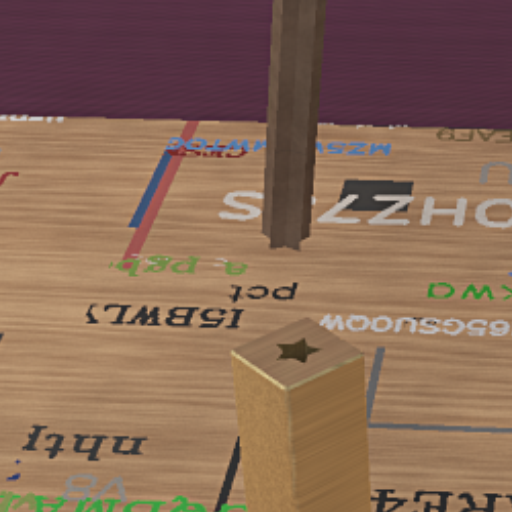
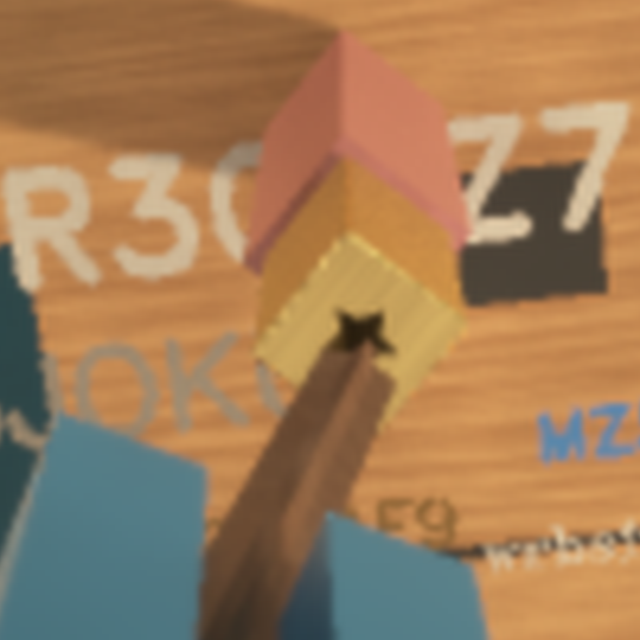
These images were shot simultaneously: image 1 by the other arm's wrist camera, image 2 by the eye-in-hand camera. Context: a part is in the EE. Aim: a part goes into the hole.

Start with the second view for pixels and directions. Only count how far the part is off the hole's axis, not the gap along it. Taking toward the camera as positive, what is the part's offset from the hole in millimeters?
3.5 mm

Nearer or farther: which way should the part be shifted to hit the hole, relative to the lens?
Farther

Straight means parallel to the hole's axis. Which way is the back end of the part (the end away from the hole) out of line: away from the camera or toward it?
Toward it

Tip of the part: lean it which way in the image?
Left

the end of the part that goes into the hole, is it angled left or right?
right

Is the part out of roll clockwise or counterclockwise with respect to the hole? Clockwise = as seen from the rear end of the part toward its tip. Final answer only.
counterclockwise

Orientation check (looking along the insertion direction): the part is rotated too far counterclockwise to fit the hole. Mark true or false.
True
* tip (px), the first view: [285, 239]
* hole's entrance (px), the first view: [296, 351]
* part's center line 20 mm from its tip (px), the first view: [292, 123]
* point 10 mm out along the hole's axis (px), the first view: [292, 297]
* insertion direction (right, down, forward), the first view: [0.01, 0.80, 0.60]
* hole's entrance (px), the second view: [359, 340]
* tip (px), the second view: [354, 376]
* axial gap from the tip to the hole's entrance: 22.4 mm
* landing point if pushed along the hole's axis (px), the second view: [353, 306]
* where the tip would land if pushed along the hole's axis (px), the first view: [294, 362]
